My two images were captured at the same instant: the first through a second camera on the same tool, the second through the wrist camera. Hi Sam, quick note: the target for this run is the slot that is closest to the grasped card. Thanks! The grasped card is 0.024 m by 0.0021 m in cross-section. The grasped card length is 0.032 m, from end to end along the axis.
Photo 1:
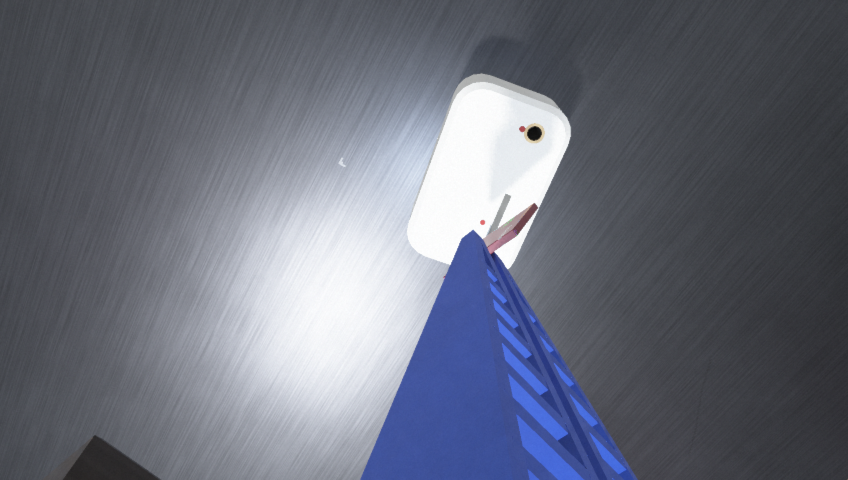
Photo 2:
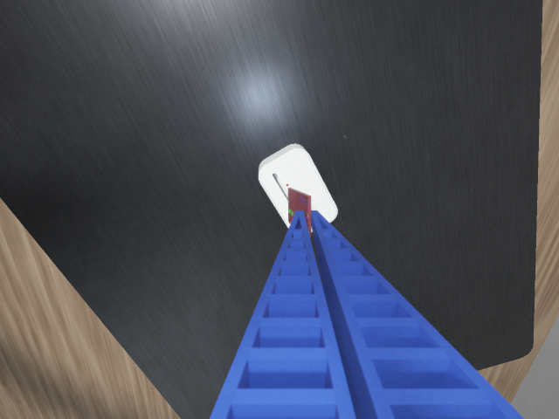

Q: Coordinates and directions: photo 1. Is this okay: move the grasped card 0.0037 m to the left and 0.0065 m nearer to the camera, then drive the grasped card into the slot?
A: Not yet. That move goes the wrong way. Tilt the grasped card's tail end 15 degrees to the right and 9 degrees further from the camera, pivoting on its leading end. Roll it 30 degrees anticlockwise, as seen from its tail end. Shift the grasped card 0.0037 m to the left and 0.0065 m further from the camera. Then slide it straight in.
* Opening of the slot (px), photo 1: [494, 226]
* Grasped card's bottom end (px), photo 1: [505, 226]
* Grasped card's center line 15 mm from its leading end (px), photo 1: [494, 239]
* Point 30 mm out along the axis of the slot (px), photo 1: [498, 263]
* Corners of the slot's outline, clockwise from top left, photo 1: [504, 192], [511, 195], [484, 258], [477, 255]
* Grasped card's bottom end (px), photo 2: [289, 205]
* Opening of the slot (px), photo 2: [282, 187]
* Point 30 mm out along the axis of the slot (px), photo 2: [285, 203]
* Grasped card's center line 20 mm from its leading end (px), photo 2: [301, 212]
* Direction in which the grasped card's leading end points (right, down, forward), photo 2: [-0.32, -0.22, 0.92]
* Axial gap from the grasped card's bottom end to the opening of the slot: 0.0176 m
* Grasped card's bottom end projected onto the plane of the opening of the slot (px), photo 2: [287, 196]
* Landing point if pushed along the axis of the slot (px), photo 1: [502, 207]
